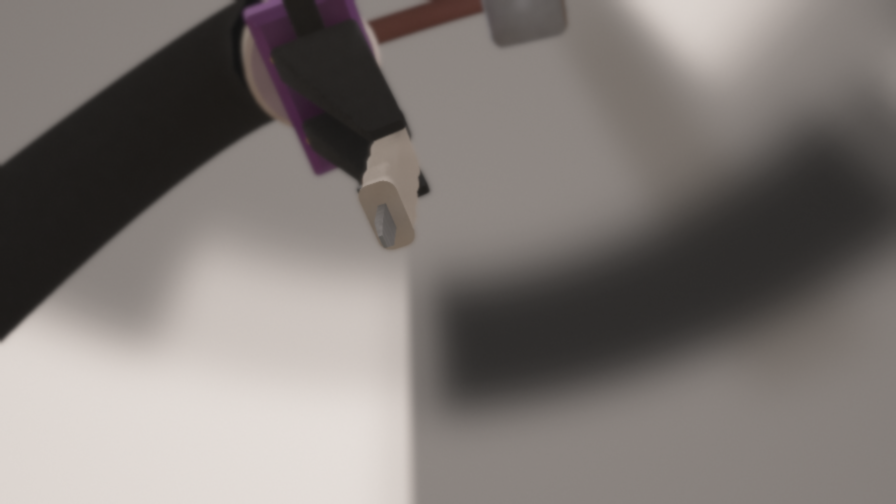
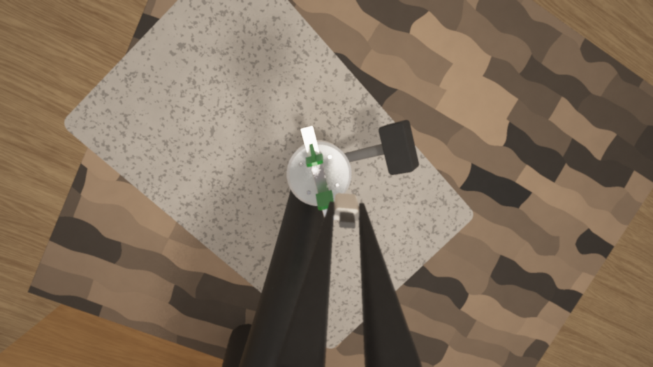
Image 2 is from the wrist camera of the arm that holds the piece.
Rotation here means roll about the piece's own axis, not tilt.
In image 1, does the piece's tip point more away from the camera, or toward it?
toward
